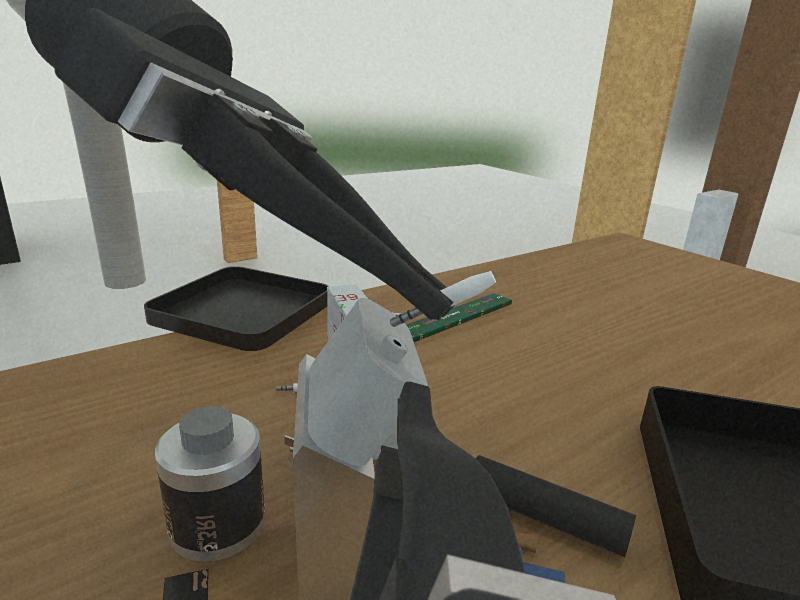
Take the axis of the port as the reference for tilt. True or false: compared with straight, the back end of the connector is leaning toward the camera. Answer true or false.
true
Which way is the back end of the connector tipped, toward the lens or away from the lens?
Toward the lens
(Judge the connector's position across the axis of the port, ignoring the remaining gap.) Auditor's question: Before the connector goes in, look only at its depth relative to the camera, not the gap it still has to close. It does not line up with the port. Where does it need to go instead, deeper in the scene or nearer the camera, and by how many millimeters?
Deeper in the scene, 15.0 mm
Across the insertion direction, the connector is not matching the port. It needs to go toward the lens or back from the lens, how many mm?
Back from the lens, 15.0 mm.
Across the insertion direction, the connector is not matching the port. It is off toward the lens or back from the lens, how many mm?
Toward the lens, 15.0 mm.
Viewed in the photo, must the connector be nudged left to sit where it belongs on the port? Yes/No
No
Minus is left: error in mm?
-6.5 mm
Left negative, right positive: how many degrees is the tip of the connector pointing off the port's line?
-27°
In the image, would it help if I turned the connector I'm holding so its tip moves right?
Yes
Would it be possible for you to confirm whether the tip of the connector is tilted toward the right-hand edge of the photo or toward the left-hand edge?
It is tilted toward the left-hand edge.
